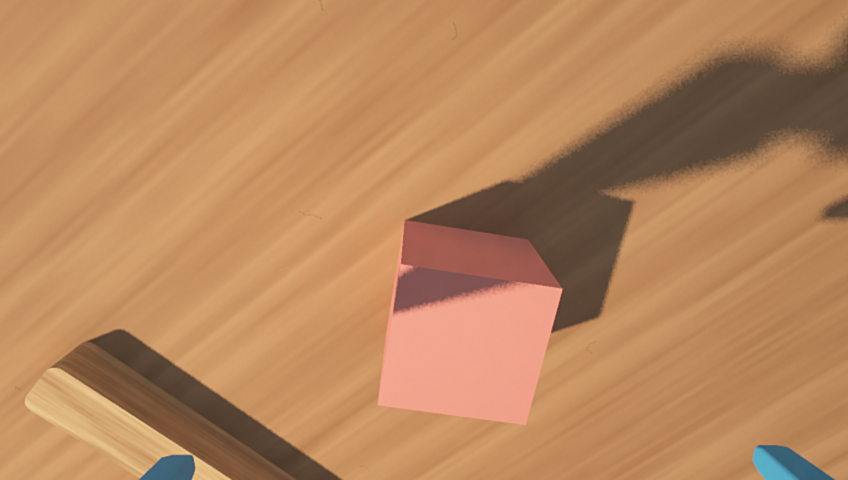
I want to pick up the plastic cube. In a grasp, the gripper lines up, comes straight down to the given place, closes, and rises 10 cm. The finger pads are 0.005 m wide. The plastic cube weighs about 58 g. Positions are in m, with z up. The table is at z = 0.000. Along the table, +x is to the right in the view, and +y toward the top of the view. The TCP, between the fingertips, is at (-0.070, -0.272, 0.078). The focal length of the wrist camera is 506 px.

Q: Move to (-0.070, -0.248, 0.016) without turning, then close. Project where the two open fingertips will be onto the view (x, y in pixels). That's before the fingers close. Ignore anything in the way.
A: (277, 234) and (634, 230)

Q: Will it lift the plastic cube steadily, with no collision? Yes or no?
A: No

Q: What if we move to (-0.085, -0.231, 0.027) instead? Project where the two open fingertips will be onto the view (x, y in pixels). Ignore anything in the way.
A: (198, 184) and (601, 180)
